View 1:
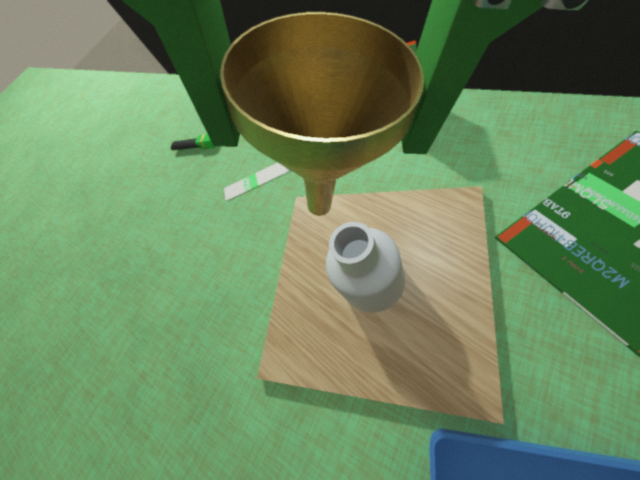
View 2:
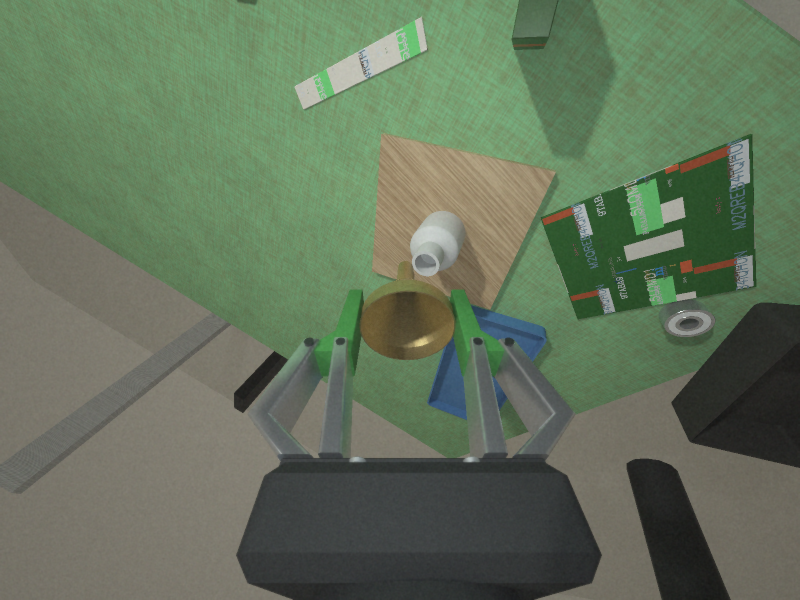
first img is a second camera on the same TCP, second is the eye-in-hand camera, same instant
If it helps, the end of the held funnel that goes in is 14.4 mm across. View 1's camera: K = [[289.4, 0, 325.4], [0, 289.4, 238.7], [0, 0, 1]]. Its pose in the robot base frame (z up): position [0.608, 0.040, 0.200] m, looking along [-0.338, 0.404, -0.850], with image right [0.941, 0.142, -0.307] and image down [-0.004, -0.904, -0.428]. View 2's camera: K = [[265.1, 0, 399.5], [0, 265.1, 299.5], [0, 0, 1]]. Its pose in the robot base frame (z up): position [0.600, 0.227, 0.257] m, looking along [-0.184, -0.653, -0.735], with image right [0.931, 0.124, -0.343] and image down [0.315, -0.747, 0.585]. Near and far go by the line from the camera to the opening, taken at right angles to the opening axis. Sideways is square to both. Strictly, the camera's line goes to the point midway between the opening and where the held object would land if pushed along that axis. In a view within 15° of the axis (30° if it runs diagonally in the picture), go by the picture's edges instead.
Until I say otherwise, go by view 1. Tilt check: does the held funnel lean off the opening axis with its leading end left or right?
left
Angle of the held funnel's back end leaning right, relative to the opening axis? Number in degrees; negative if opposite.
18
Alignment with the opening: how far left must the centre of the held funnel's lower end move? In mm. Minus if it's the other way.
-4.5
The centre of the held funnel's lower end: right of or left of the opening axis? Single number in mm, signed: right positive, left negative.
-4.5
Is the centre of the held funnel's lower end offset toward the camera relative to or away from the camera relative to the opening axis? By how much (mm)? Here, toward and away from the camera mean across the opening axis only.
away, 12.4 mm
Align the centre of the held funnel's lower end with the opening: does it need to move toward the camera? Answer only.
yes
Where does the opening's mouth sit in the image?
[350, 241]
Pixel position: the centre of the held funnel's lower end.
[319, 205]
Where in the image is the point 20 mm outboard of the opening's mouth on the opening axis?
[341, 224]
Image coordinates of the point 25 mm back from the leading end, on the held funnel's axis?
[320, 171]
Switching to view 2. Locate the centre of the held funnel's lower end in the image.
[405, 267]
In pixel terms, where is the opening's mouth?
[425, 264]
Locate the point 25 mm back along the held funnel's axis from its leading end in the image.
[406, 285]
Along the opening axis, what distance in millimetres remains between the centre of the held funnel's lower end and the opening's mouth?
25.1 mm
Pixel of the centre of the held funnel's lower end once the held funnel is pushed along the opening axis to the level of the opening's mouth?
[415, 252]
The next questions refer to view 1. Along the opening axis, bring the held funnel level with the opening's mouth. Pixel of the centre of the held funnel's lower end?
[333, 229]
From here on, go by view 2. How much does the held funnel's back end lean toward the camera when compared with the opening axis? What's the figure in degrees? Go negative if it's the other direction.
9
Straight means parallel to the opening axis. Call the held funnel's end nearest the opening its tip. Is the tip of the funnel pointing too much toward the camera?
No
